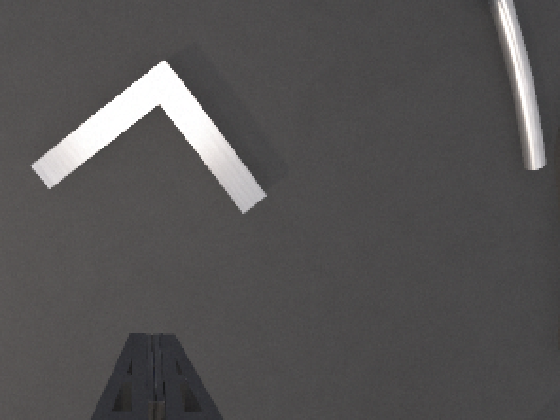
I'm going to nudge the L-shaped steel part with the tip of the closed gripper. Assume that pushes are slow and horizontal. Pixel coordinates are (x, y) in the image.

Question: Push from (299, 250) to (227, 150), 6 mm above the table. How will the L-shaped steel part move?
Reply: It slides, and turns counterclockwise by about 15° (seen from above).

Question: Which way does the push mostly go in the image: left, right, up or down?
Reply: up
